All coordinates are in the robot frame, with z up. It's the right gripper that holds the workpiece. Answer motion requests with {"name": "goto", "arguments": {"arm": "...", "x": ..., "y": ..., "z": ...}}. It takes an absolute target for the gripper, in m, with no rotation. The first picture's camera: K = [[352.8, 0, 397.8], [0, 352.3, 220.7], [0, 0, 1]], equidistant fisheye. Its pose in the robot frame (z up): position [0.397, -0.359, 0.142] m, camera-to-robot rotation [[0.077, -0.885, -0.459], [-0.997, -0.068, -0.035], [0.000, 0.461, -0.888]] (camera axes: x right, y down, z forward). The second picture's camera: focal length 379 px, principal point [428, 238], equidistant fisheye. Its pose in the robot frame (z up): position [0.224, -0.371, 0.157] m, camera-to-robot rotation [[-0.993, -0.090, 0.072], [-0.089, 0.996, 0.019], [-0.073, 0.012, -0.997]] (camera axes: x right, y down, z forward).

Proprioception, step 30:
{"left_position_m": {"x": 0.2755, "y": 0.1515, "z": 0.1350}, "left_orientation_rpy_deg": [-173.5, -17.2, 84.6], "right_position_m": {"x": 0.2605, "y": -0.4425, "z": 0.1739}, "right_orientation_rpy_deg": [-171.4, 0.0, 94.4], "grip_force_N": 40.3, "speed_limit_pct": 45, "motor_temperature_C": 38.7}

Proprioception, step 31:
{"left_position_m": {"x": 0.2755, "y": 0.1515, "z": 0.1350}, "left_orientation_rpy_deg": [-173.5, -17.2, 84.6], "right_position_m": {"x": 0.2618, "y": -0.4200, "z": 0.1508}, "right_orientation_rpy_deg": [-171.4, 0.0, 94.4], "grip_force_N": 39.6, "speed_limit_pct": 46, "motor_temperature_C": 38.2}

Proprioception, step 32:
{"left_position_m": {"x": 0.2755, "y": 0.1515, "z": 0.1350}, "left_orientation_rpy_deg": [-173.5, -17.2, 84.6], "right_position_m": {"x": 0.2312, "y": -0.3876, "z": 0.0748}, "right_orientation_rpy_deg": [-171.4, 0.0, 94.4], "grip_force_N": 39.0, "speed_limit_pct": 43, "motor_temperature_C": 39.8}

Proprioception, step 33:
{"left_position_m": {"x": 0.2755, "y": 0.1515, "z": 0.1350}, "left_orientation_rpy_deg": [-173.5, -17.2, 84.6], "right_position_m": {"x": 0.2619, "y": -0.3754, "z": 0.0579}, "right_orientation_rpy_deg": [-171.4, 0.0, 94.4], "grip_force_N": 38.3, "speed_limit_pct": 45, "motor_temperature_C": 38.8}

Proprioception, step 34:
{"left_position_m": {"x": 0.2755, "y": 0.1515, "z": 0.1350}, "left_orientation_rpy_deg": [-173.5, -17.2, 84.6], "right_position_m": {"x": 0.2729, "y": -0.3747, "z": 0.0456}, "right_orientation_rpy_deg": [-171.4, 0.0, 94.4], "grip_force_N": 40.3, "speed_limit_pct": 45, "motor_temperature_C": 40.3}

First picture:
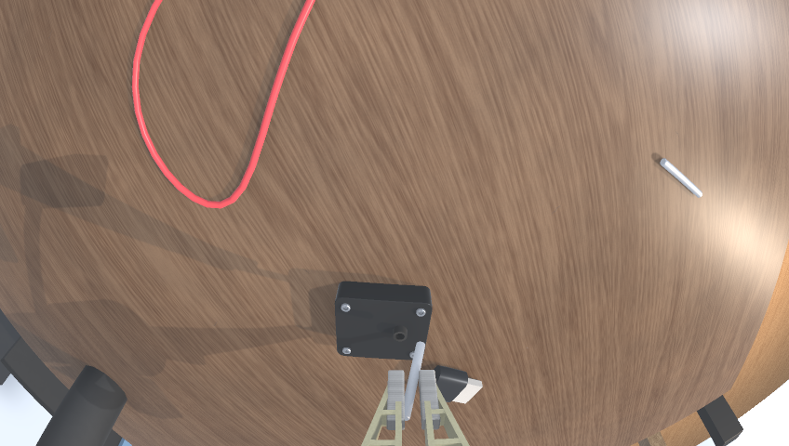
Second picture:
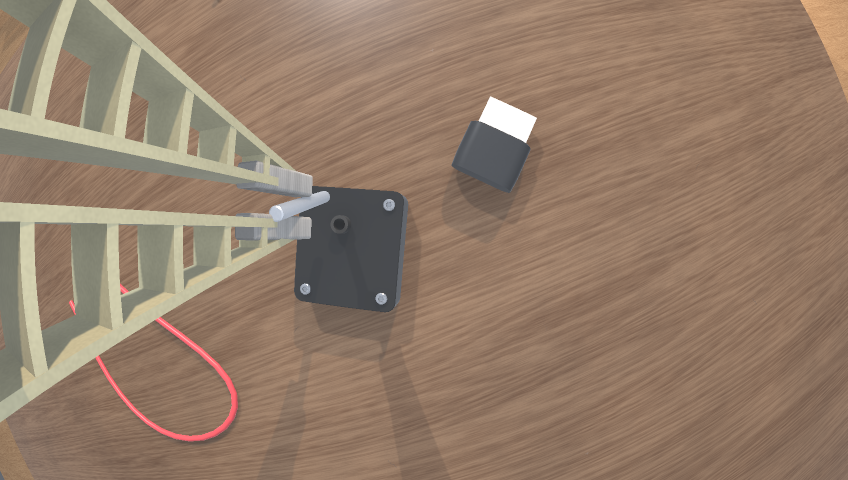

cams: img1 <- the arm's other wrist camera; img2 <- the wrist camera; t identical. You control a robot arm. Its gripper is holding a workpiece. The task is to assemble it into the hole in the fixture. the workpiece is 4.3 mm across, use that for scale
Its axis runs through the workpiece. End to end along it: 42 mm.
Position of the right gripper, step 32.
{"x": 0.2312, "y": -0.3876, "z": 0.0748}
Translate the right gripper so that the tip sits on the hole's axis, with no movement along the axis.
{"name": "goto", "arguments": {"arm": "right", "x": 0.2689, "y": -0.3651, "z": 0.0456}}
